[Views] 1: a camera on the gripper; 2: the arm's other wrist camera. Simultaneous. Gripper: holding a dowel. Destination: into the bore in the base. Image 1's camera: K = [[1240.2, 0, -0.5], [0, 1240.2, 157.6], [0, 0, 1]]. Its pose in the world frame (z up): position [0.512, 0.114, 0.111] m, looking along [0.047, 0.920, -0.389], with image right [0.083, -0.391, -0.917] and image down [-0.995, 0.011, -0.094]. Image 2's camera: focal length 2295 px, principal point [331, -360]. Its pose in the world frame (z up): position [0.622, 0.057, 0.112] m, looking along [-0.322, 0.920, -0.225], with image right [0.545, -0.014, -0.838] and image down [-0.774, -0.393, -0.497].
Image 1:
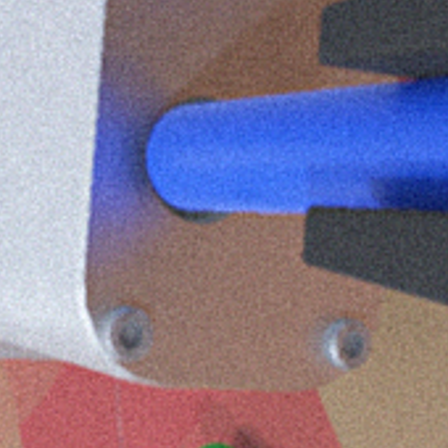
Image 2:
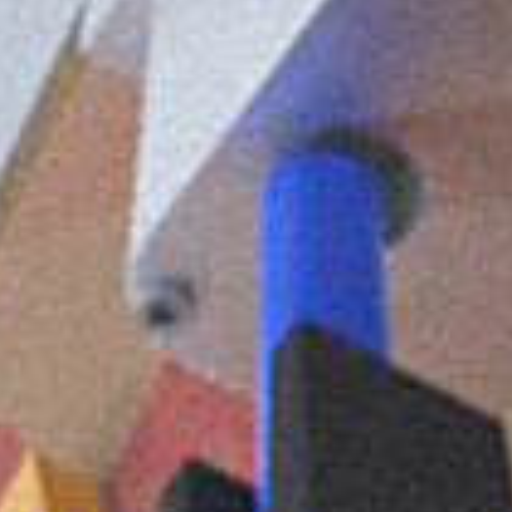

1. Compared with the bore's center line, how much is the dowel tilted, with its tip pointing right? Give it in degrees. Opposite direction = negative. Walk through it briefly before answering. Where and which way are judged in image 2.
Tip at [319, 198]
10 mm back along its center line: [322, 272]
If it were straight, that would be at [320, 272]
The difference has a component of 1.9 px right
At about 12.01 px/mm, that's 1.9 / 12.01 = 0.2 mm
Its back end leans asin(0.2 / 10) = 1° that way, so its tip points left
So: -1
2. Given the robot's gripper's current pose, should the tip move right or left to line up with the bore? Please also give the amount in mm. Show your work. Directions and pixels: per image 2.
Tip at [319, 198], bore at [349, 197]
Gap along the axis ≈ 2.4 mm
Pushed straight in, it lands at [319, 181]
Its miss has a component of 29.9 px left
Scale that way ≈ 11.31 px/mm
Offset = 29.9 / 11.31 = 2.6 mm
So: Right, 2.6 mm
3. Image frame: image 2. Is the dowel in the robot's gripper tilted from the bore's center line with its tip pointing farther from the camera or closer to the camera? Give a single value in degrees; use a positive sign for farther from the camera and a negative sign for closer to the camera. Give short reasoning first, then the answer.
If it were straight, the dowel would be seen about 37° from end-on
It's seen about 36° from end-on
Its back end leans 37 - 36 = 1° closer to the camera, so its tip points farther from the camera
So: 1
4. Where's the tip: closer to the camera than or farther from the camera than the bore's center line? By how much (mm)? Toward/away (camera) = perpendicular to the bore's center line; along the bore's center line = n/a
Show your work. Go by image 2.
Image 2: tip at [319, 198], bore at [349, 197]
Image 1: tip at [189, 157], bore at [203, 160]
Let g be the gap along the axis, d the offset away from image 2's camera, and s the offset to the right in image 2
s ≈ -2.6 mm
In image 2 it looks 0.0 mm out along the axis: 0.6 g + 0.8 d + 0.01 s = 0.0
In image 1 it looks -0.3 mm across the axis (down is positive): 0.88 d - 0.47 s = -0.3
Solving: g = 2.3 mm, d = -1.7 mm
So: Closer, 1.7 mm
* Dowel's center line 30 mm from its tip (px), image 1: [392, 149]
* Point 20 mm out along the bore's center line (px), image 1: [323, 158]
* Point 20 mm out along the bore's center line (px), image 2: [354, 351]
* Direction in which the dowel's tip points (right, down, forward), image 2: [-0.03, -0.39, 0.92]
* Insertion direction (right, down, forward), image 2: [-0.01, -0.39, 0.92]
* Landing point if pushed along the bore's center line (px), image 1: [176, 157]
